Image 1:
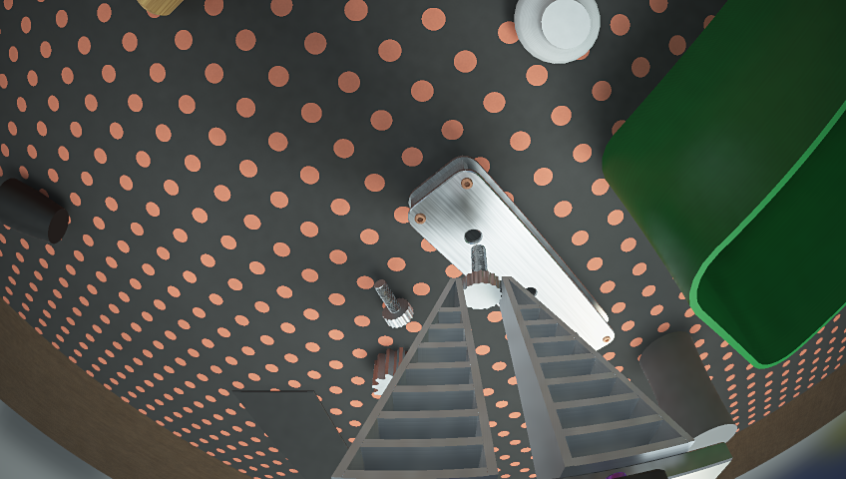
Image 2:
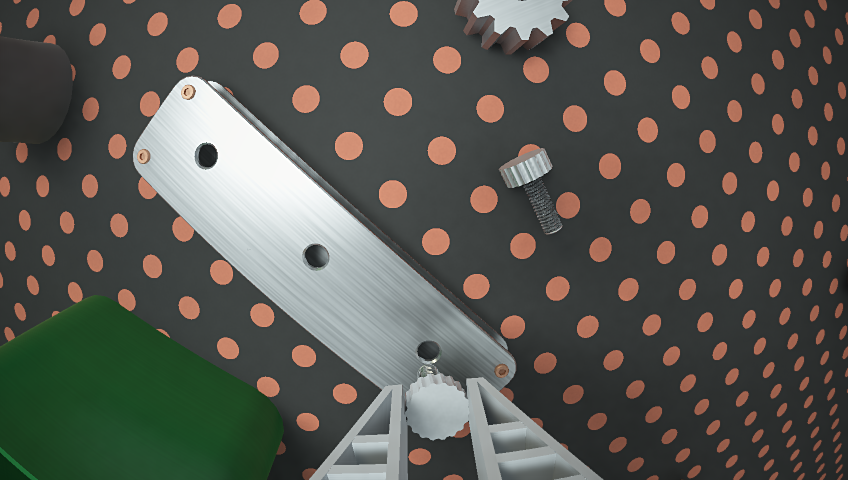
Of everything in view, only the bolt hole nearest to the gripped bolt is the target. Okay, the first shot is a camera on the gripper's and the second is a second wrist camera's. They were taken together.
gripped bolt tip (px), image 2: (428, 374)
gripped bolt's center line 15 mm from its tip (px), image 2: (434, 397)
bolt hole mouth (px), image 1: (473, 236)
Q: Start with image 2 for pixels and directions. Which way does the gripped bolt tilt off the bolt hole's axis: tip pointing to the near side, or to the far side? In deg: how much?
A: 8° to the far side
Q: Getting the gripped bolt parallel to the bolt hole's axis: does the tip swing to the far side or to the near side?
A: near side
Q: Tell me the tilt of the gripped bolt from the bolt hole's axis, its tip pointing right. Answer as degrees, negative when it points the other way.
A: -3
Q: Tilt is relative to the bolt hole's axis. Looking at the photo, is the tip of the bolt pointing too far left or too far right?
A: It's pointing too far left.
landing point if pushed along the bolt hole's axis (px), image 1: (475, 234)
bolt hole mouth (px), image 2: (428, 352)
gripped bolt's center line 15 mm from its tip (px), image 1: (480, 279)
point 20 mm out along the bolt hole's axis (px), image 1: (478, 268)
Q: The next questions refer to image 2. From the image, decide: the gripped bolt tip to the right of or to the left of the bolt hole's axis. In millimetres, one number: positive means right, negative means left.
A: -0.9
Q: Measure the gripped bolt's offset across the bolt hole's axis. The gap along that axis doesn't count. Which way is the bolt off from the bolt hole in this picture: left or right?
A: left
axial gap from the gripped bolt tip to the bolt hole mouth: 10.3 mm
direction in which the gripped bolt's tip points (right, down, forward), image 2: [-0.07, -0.06, 1.00]
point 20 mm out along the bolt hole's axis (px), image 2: (433, 388)
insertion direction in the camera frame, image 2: [-0.04, -0.20, 0.98]
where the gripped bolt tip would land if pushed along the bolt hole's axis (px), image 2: (425, 356)
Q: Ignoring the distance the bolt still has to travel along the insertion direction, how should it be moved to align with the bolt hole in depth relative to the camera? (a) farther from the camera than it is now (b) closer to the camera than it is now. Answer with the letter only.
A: b
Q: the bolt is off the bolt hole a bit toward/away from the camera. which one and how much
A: away, 1.3 mm
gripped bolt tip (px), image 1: (478, 249)
